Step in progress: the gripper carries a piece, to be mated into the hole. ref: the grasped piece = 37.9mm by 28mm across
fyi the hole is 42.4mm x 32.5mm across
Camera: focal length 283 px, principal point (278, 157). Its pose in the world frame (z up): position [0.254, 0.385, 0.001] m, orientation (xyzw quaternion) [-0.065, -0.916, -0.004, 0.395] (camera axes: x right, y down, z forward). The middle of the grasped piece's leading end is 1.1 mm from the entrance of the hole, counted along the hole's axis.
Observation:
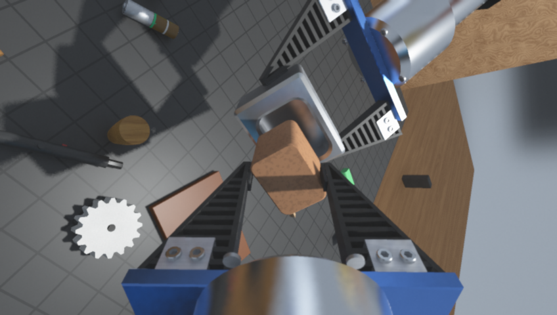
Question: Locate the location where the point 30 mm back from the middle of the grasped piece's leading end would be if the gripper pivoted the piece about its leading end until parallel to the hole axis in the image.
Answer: (289, 177)
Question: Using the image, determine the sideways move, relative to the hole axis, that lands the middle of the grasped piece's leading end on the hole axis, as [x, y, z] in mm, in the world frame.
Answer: [-0.1, -8.0, 6.1]
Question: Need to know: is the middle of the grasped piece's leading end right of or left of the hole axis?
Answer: left
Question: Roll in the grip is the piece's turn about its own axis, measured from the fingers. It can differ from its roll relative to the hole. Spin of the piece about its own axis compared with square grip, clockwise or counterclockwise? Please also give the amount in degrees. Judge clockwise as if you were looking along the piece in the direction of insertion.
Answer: counterclockwise, 31.9°
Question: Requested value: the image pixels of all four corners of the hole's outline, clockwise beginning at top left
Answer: (254, 122), (301, 96), (333, 151), (289, 173)
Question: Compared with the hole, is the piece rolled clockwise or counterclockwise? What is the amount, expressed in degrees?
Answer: counterclockwise, 0.2°
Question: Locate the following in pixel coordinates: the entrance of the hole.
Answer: (294, 137)
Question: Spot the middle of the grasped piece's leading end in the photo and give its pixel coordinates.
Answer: (288, 151)
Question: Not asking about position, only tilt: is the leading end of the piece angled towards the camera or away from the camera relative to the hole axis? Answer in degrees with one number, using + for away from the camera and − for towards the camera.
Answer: 2.7
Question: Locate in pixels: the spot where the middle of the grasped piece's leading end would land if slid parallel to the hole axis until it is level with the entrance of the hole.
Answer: (288, 151)
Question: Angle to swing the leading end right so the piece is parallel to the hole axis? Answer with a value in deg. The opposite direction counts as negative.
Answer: -0.5
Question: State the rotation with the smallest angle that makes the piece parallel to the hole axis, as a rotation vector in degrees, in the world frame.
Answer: [-2, 0, 2]
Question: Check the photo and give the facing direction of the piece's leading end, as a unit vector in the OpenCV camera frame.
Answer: [0.03, -0.44, 0.90]
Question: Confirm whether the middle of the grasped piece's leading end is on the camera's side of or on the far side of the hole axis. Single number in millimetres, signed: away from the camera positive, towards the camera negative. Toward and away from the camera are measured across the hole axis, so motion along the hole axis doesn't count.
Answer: 9.2
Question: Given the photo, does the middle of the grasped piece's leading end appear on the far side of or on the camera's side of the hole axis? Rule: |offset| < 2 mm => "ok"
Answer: far side
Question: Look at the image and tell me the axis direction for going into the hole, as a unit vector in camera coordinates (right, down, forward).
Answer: [0.02, -0.48, 0.88]
